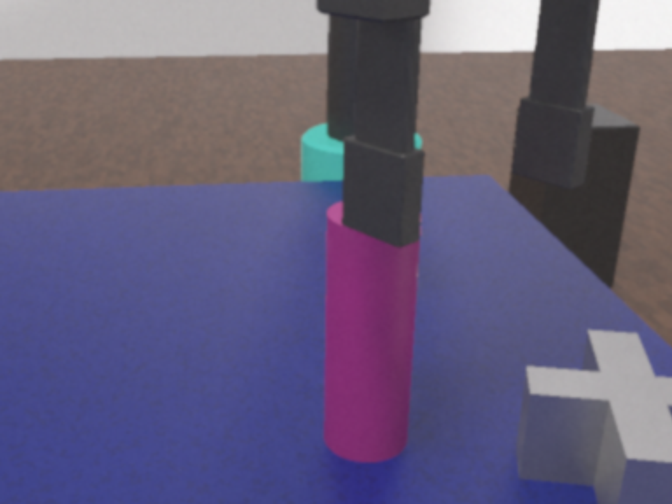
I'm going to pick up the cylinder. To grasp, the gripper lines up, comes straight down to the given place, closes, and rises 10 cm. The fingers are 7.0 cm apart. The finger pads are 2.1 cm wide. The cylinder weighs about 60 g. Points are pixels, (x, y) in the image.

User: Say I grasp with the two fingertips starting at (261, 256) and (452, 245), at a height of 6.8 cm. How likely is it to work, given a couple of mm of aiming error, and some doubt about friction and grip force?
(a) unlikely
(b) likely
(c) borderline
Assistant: c
